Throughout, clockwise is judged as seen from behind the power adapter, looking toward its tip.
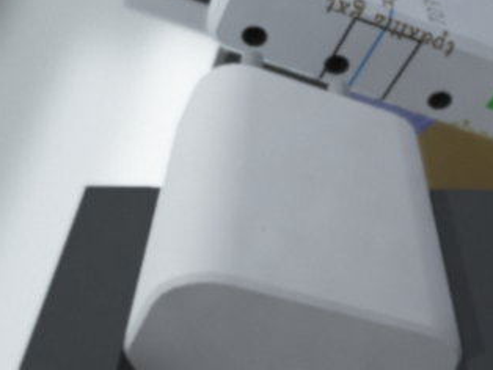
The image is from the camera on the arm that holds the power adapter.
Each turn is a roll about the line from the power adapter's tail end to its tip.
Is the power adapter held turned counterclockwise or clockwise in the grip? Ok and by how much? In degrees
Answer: Clockwise, 22.8 degrees
